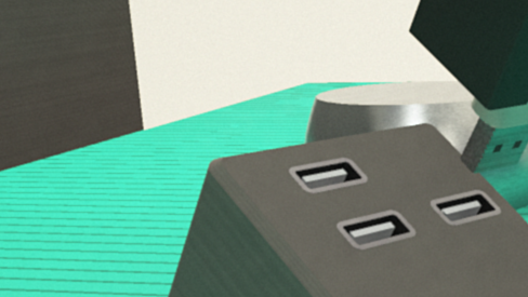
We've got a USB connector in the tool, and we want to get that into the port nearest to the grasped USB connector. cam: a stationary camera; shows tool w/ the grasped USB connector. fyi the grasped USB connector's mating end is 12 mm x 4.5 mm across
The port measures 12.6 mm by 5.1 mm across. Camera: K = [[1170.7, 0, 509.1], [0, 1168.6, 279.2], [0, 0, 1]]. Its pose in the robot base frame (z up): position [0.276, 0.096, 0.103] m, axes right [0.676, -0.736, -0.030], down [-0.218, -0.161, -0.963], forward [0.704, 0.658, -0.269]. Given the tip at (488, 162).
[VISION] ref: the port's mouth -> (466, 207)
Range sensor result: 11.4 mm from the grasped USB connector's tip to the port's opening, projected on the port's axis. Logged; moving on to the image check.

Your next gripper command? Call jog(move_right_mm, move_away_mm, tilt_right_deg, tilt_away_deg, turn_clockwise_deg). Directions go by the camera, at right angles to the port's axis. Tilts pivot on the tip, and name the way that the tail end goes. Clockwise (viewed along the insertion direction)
jog(0.0, 0.0, 0, 0, 0)
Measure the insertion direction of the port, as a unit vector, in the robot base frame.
[0.00, 0.56, -0.83]
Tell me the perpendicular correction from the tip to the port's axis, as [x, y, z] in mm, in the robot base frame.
[0.0, 0.0, 0.0]
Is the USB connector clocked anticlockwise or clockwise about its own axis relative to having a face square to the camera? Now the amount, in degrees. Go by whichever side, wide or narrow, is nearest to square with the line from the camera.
Clockwise, 33.5°
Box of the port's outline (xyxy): [434, 193, 496, 222]
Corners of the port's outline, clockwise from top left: (434, 204), (480, 193), (496, 210), (450, 222)
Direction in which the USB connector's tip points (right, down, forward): [-0.39, 0.71, 0.59]
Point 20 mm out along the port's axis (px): (506, 126)
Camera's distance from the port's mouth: 22.7 cm
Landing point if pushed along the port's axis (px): (466, 207)
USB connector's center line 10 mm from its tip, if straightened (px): (509, 120)
